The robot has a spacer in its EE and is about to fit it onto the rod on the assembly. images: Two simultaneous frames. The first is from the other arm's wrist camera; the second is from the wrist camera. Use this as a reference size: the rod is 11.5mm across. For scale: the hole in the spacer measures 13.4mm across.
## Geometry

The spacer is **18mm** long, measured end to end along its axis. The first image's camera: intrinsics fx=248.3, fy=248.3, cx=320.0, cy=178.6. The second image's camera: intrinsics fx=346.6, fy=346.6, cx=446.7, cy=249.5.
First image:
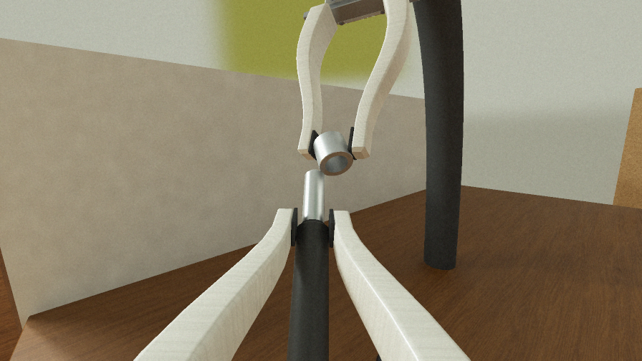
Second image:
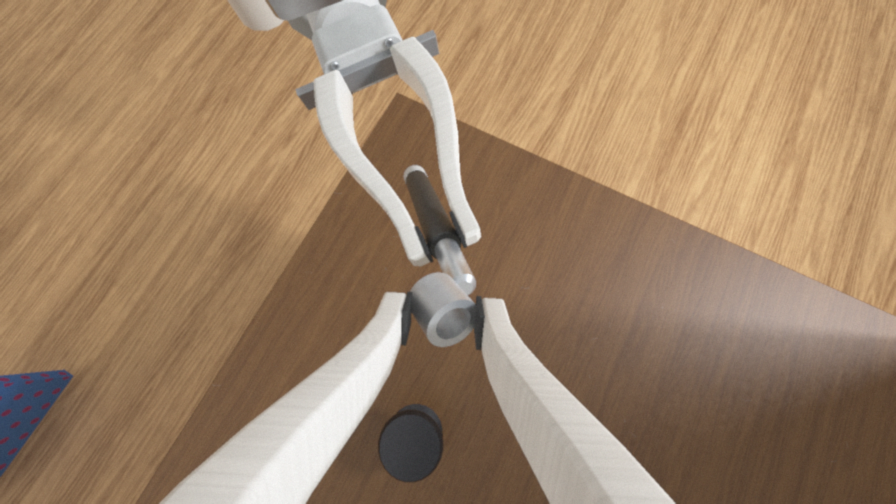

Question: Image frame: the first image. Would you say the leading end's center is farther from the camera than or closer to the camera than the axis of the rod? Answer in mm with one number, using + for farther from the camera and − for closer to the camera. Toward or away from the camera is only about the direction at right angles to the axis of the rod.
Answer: -5.2
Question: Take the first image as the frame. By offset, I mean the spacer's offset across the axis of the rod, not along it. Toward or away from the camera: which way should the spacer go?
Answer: Away from the camera
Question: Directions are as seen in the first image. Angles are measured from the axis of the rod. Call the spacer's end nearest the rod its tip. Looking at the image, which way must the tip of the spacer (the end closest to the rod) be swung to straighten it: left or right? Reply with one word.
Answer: left
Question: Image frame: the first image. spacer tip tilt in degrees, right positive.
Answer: 14
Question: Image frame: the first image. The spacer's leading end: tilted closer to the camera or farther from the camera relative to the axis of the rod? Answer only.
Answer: closer
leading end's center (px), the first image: (336, 164)
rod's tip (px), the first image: (314, 173)
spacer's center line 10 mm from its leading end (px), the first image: (332, 152)
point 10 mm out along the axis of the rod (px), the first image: (315, 160)
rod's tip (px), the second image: (463, 288)
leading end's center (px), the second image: (431, 294)
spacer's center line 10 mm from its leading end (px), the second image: (443, 310)
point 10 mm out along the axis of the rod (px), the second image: (470, 304)
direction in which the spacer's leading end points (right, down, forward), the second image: [-0.46, -0.46, 0.76]
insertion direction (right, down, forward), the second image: [-0.22, -0.49, 0.84]
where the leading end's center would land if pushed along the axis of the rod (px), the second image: (430, 290)
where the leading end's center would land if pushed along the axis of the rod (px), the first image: (336, 168)
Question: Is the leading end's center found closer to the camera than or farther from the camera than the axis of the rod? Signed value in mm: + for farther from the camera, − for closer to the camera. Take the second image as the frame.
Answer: -5.0
